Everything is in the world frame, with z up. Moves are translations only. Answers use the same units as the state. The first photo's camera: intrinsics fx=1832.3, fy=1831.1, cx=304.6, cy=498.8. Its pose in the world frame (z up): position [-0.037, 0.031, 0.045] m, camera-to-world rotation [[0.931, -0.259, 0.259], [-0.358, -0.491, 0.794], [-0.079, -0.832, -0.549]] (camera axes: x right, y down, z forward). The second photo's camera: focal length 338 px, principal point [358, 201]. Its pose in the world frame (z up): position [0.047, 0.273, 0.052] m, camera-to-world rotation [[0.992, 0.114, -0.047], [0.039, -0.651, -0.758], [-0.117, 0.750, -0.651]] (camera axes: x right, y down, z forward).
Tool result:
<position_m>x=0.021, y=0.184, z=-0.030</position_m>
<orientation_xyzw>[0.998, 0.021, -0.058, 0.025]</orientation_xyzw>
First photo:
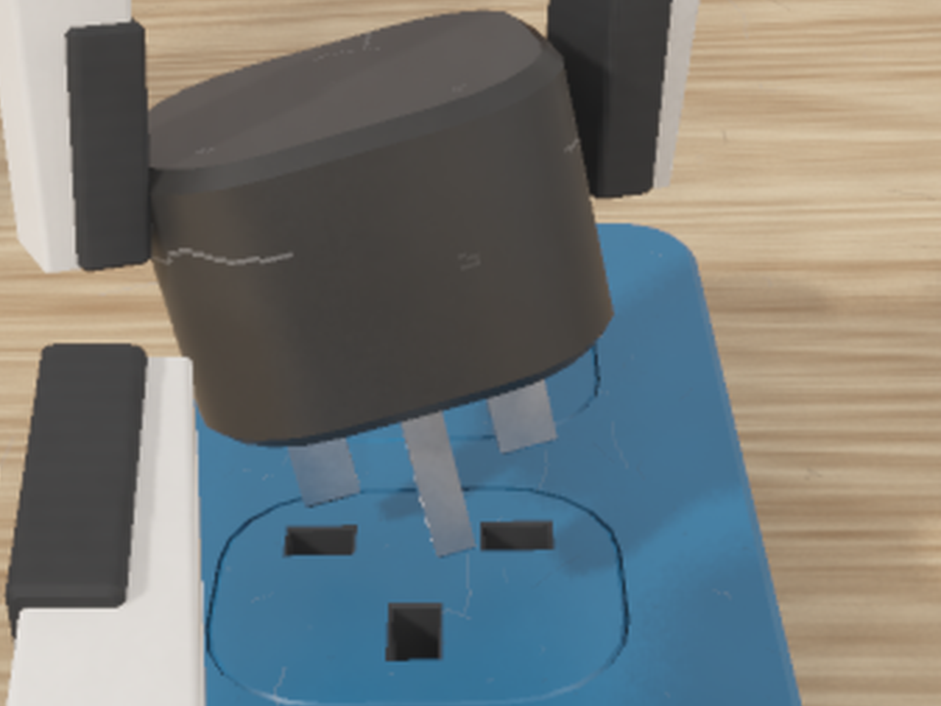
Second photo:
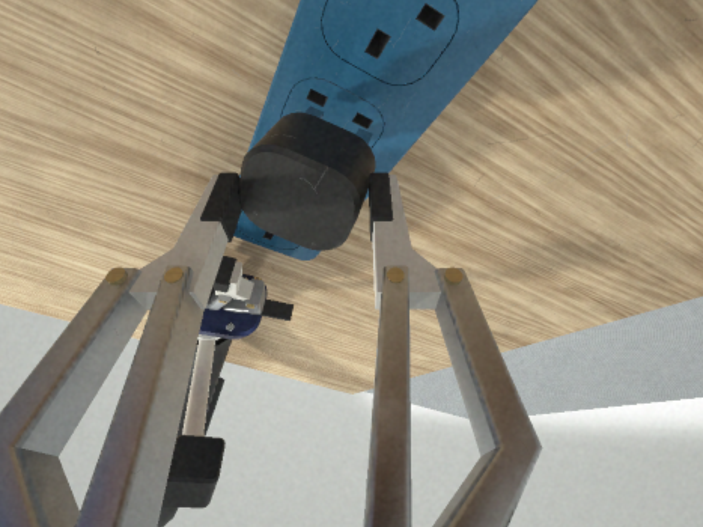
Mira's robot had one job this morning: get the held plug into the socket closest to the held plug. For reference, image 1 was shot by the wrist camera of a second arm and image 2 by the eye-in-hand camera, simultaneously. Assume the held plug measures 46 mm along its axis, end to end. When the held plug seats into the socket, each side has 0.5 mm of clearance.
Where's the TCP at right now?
x=0.021, y=0.184, z=-0.030

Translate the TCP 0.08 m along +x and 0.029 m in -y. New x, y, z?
x=0.101, y=0.155, z=-0.030
